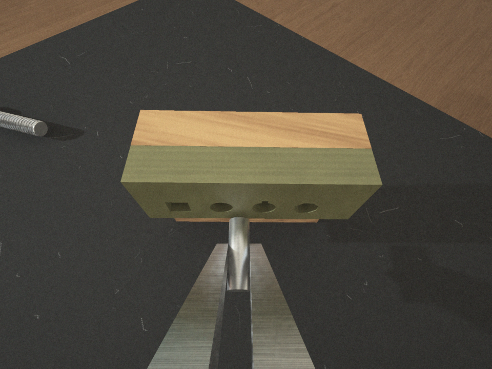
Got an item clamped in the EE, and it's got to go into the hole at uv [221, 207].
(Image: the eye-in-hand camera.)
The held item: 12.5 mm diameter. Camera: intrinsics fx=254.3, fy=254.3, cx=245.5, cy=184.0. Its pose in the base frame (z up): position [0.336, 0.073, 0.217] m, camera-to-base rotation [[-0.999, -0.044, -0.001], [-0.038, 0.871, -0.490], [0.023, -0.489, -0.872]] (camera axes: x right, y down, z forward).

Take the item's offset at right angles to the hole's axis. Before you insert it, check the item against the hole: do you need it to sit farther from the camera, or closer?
Closer
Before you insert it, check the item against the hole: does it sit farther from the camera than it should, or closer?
Farther
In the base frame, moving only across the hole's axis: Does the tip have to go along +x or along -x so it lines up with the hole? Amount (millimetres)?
+x, 10.3 mm
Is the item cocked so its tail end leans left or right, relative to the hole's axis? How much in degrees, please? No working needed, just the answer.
0 degrees
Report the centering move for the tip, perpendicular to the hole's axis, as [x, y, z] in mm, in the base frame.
[10.3, 0.4, 14.5]
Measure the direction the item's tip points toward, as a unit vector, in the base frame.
[0.04, -1.00, 0.00]
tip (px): [239, 220]
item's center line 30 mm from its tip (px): [238, 271]
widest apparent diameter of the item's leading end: 20 px
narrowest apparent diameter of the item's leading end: 7 px
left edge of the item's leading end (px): [229, 220]
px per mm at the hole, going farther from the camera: 0.7
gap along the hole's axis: 2.2 mm
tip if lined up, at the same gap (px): [221, 211]
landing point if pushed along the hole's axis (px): [239, 217]
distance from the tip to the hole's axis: 17.8 mm
